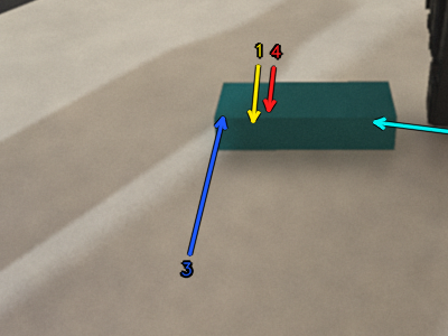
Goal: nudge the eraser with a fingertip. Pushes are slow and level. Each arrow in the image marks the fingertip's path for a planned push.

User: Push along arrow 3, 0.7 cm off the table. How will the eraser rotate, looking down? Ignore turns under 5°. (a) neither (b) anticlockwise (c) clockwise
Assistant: c

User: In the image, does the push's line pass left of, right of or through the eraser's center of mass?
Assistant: Left of it

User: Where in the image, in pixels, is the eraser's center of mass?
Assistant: [305, 114]

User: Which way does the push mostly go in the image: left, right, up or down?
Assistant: up

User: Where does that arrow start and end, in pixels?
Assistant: From [189, 254] to [222, 118]
